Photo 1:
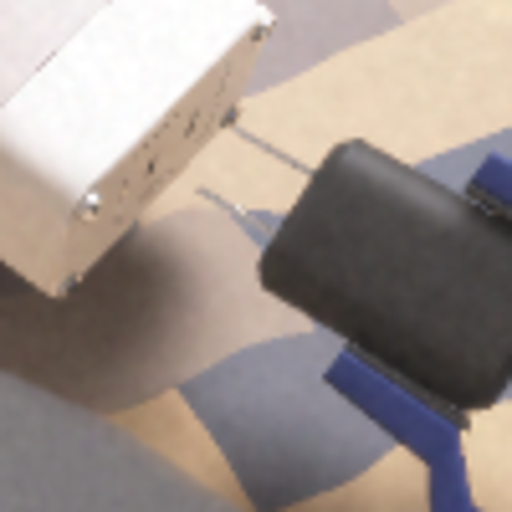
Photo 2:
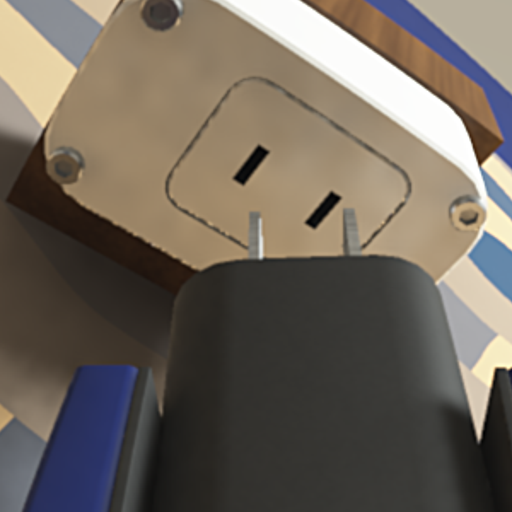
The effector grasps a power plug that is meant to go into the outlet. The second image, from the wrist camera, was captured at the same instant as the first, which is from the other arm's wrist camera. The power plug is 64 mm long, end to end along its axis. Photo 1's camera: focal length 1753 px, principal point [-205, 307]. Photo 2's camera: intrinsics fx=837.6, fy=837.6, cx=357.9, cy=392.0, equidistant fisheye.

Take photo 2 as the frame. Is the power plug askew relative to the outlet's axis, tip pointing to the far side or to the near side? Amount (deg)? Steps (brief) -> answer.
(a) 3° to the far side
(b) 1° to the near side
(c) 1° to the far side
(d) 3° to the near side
If it were straight, the power plug would be seen about 31° from end-on
It's seen about 34° from end-on
Its rear end leans 34 - 31 = 3° to the far side, so its tip points to the near side
Answer: d
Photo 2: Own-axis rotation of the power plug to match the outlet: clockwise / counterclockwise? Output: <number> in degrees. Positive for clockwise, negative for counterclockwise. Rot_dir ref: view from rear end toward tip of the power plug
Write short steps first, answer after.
Across its tip, its midline runs from [250, 229] to [353, 226]
Matched to the outlet, that would run from [259, 203] to [343, 251]
So it's rolled about 36° counterclockwise
Answer: 36
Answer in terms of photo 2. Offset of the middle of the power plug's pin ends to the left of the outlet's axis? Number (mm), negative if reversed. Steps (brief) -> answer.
Tip at [302, 227], outlet at [287, 188]
Gap along the axis ≈ 8.1 mm
Pushed straight in, it lands at [303, 199]
Its miss has a component of 17.1 px right
Scale that way ≈ 6.91 px/mm
Offset = 17.1 / 6.91 = 2.5 mm
Answer: -2.5
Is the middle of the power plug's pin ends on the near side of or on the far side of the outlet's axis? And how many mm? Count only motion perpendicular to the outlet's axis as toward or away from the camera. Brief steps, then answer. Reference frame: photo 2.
Photo 2: tip at [302, 227], outlet at [287, 188]
Photo 1: tip at [216, 159], outlet at [172, 144]
Let g be the gap along the axis, d the offset away from photo 2's camera, and s the offset to the right in photo 2
s ≈ 2.5 mm
In photo 2 it looks 5.2 mm out along the axis: 0.48 g + 0.88 d - 0.02 s = 5.2
In photo 1 it looks 8.3 mm out along the axis: 0.98 g + 0.22 d + 0.01 s = 8.3
Solving: g = 8.1 mm, d = 1.5 mm
Answer: 1.5 mm to the far side
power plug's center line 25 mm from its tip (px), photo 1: [336, 229]
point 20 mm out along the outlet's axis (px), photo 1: [260, 205]
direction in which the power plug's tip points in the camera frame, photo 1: [-0.79, -0.53, 0.30]
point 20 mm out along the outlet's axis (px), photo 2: [280, 264]
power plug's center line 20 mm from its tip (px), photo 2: [308, 320]
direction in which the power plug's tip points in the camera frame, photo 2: [-0.09, -0.70, 0.70]
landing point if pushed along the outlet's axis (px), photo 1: [181, 134]
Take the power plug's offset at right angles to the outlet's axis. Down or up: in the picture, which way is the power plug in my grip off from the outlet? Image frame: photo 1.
up
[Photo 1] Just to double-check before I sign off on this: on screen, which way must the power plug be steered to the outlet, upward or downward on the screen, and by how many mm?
Downward, 2.4 mm
